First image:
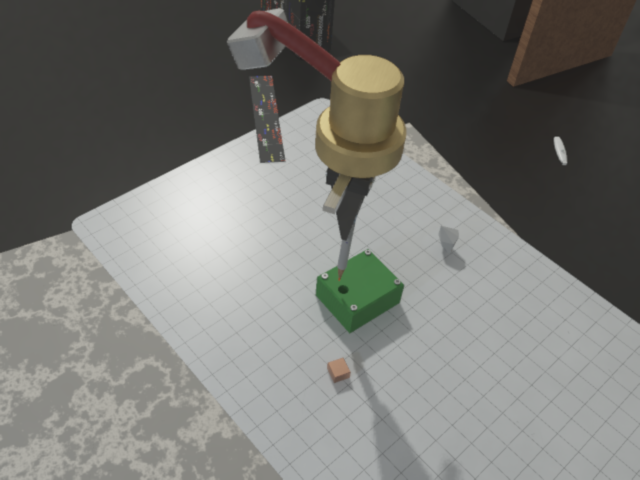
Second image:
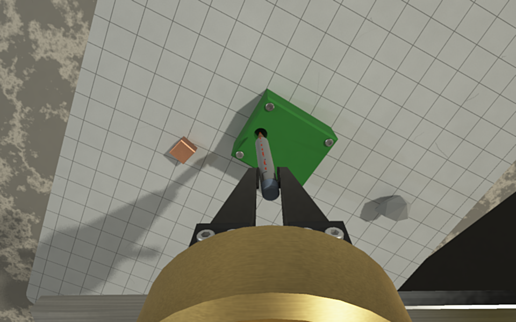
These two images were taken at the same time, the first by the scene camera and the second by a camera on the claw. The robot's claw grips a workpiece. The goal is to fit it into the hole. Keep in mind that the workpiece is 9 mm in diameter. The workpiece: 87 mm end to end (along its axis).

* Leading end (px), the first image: (339, 280)
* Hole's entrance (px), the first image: (343, 289)
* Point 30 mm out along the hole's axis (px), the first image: (346, 270)
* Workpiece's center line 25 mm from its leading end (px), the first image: (342, 262)
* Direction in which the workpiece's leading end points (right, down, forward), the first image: [-0.11, 0.70, 0.70]
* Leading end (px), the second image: (260, 132)
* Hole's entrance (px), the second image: (260, 134)
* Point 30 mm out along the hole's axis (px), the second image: (260, 148)
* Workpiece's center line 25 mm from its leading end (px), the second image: (262, 145)
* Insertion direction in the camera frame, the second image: [0.02, -0.41, 0.91]
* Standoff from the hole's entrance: 11.5 mm
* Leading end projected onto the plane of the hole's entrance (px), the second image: (260, 128)
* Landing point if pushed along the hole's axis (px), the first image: (338, 288)

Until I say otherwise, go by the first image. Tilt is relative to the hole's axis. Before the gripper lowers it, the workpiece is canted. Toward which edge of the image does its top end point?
Right

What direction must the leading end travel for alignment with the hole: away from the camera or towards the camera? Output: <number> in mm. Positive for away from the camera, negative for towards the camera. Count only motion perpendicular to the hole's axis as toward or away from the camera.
-0.9

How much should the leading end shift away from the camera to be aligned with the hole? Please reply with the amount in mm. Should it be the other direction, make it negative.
-0.9

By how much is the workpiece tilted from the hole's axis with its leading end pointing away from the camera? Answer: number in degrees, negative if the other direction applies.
-4

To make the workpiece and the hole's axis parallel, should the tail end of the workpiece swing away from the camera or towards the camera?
Towards

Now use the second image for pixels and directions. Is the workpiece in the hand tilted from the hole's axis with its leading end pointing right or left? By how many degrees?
4° left

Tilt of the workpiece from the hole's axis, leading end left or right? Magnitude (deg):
4° left
